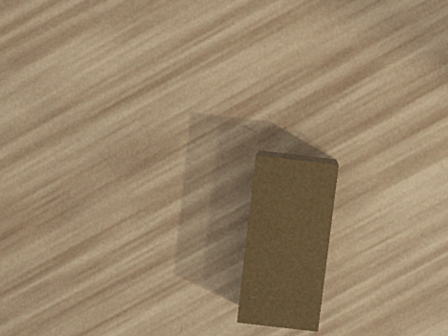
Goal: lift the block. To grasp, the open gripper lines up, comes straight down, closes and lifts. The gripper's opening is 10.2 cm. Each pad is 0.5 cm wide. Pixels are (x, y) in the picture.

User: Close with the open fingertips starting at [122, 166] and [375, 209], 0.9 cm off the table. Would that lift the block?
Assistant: Yes.
